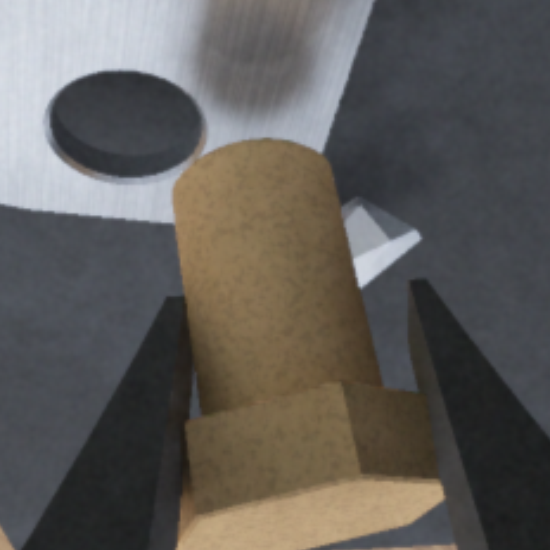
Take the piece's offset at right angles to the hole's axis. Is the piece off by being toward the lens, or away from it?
Toward the lens, 4.4 mm.

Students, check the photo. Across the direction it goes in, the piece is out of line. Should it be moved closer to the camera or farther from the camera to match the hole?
Farther

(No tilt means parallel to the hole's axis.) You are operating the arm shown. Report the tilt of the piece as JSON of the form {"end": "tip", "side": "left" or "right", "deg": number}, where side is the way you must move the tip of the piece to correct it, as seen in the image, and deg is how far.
{"end": "tip", "side": "right", "deg": 8.8}

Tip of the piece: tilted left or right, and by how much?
Left by 8.8°

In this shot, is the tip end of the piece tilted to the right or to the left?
It's tilted to the left.

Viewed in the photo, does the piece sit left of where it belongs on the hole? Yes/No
No

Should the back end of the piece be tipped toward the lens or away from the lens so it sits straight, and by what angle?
Toward the lens, 10.9°
